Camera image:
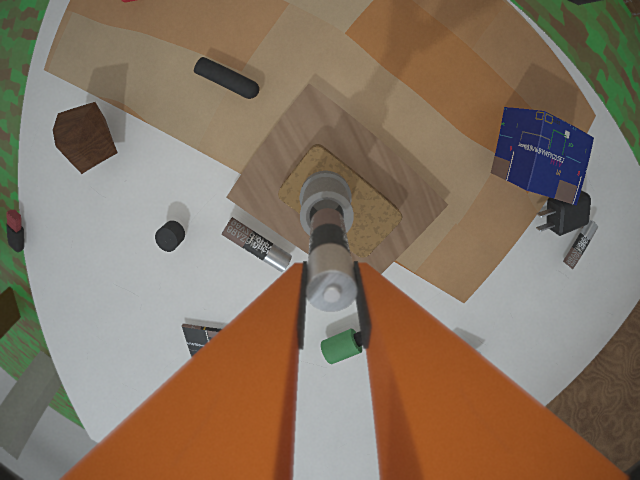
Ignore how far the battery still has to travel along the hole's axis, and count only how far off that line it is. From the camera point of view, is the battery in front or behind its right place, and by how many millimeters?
In front, 0.8 mm

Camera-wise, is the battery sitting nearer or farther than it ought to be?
nearer

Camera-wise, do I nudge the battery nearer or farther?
farther
